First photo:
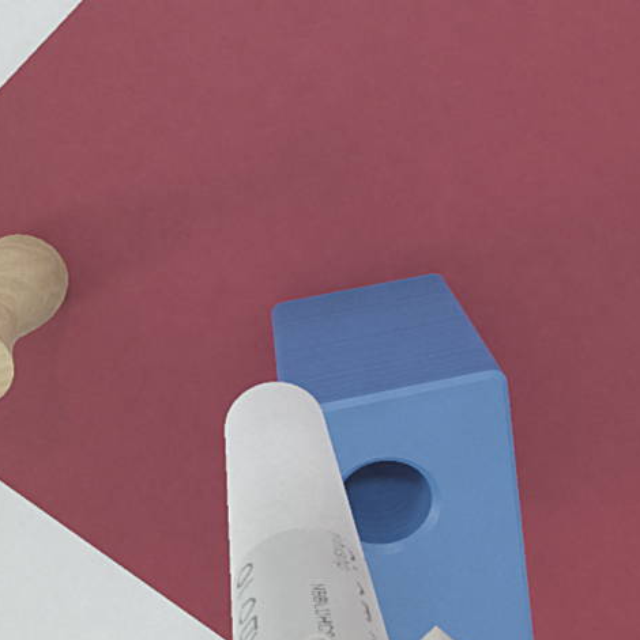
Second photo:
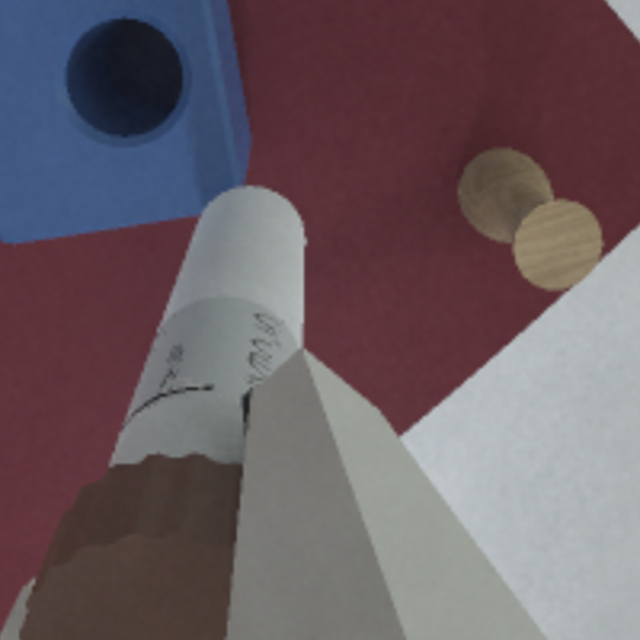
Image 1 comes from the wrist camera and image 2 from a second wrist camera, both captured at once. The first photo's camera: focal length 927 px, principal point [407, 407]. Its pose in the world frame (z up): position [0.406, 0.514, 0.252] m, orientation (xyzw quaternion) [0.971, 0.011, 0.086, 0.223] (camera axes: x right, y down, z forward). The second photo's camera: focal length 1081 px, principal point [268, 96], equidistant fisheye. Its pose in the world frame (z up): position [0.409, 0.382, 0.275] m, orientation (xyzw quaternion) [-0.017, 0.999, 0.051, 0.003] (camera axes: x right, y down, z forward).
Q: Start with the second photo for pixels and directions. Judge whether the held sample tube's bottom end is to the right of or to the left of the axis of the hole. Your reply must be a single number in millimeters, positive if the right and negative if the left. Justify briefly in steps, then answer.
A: Tip at [250, 237], hole at [122, 78]
Gap along the axis ≈ 11.0 mm
Pushed straight in, it lands at [251, 224]
Its miss has a component of 128.2 px to the right
Scale that way ≈ 5.19 px/mm
Offset = 128.2 / 5.19 = 24.7 mm
So: 24.7
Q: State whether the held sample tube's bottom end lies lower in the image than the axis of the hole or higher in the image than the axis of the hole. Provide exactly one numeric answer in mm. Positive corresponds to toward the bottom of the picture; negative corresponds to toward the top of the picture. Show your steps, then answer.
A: Tip at [250, 237], hole at [122, 78]
Gap along the axis ≈ 11.0 mm
Pushed straight in, it lands at [251, 224]
Its miss has a component of 145.4 px toward the bottom of the picture
Scale that way ≈ 5.15 px/mm
Offset = 145.4 / 5.15 = 28.2 mm
So: 28.2
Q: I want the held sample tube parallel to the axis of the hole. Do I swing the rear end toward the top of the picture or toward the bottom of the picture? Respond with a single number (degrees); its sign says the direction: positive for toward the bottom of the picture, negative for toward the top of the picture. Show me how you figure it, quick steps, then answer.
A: Tip at [250, 237]
50 mm back along its center line: [231, 340]
If it were straight, that would be at [241, 320]
The difference has a component of 20.5 px toward the bottom of the picture
At about 6.8 px/mm, that's 20.5 / 6.8 = 3.0 mm
Its rear end leans asin(3.0 / 50) = 3° that way, so its tip points toward the top of the picture
So: -3
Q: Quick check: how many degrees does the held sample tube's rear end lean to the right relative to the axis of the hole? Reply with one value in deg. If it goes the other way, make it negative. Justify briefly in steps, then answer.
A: Tip at [250, 237]
50 mm back along its center line: [231, 340]
If it were straight, that would be at [241, 320]
The difference has a component of 10.8 px to the left
At about 7.21 px/mm, that's 10.8 / 7.21 = 1.5 mm
Its rear end leans asin(1.5 / 50) = 2° that way, so its tip points to the right
So: -2
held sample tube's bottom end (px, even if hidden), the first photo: [275, 426]
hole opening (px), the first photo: [385, 507]
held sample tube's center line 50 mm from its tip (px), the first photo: [296, 554]
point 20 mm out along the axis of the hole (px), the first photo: [398, 557]
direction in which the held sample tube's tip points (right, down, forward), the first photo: [-0.19, -0.38, 0.91]
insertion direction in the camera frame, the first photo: [-0.16, -0.44, 0.89]
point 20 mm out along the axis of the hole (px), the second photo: [106, 88]
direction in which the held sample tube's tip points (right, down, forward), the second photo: [0.04, -0.16, 0.99]
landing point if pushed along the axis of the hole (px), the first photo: [273, 402]
